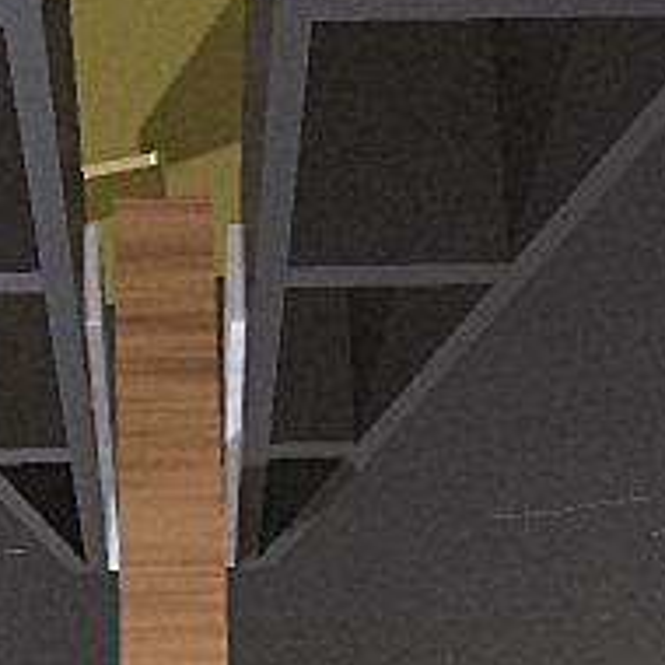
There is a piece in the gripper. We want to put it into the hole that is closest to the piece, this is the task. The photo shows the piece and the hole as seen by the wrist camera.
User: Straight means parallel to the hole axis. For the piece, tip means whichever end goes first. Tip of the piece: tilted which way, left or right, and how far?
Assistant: 11.7° to the right
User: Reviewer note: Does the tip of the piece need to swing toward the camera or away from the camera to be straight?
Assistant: The tip needs to swing 3.6° toward the camera.
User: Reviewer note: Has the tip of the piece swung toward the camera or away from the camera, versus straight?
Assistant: The tip has swung 3.6° away from the camera.
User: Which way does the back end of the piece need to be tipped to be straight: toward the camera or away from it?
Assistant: The back end needs to be tipped away from the camera.
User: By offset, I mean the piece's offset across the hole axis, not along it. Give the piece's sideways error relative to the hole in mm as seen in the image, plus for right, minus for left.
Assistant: +3.7 mm
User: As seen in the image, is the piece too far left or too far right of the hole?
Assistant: Too far right
